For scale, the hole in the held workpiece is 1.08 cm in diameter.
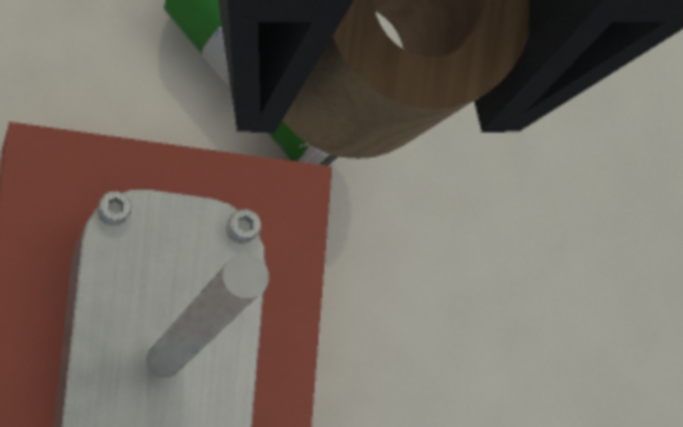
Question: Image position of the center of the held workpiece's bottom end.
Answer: (354, 60)

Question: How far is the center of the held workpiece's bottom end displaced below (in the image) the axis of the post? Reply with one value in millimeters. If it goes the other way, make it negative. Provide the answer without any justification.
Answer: -0.4

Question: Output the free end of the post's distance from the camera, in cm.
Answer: 17.2 cm

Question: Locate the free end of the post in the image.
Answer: (245, 275)

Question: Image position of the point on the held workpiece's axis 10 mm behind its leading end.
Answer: (414, 9)

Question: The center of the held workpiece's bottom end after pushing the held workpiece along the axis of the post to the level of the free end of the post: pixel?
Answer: (183, 272)

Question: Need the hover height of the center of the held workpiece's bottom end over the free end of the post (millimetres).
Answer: 54.2 mm

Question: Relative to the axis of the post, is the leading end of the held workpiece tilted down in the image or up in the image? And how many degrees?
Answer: up, 8 degrees

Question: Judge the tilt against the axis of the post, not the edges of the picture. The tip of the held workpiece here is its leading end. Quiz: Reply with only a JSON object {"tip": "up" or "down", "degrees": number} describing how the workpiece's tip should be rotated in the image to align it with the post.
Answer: {"tip": "down", "degrees": 8}

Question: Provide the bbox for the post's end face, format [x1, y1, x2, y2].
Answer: [222, 253, 268, 298]
